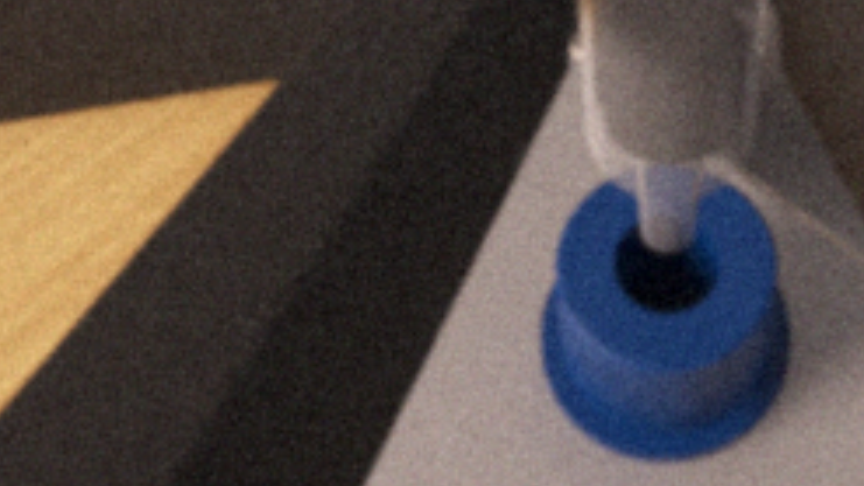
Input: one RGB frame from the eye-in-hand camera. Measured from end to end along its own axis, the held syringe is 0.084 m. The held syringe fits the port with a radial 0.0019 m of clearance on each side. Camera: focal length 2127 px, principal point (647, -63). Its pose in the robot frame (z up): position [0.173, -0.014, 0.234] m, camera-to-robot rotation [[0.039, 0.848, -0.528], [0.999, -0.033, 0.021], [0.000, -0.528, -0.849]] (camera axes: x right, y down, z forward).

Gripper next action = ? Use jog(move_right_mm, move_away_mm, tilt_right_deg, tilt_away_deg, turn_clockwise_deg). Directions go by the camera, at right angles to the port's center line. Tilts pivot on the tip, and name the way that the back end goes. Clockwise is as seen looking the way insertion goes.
jog(-0.1, 1.9, 0, 0, 0)

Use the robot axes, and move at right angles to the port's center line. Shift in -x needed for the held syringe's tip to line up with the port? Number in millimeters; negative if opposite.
+1.9

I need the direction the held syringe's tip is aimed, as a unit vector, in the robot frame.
[0.00, 0.00, -1.00]

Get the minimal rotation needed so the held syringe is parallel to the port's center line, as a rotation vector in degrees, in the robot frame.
[0, 0, 0]

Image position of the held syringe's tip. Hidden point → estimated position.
(668, 227)

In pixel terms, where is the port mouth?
(667, 263)

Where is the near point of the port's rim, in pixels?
(665, 314)

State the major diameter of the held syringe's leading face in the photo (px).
54

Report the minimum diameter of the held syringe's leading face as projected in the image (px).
49

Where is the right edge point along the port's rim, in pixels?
(720, 264)

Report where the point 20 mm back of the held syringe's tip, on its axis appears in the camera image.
(670, 113)

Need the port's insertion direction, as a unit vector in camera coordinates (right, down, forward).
[0.00, 0.53, 0.85]

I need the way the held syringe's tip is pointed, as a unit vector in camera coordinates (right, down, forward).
[0.00, 0.53, 0.85]

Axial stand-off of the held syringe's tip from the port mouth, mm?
11.8 mm

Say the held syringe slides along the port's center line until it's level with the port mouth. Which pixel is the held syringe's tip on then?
(667, 284)
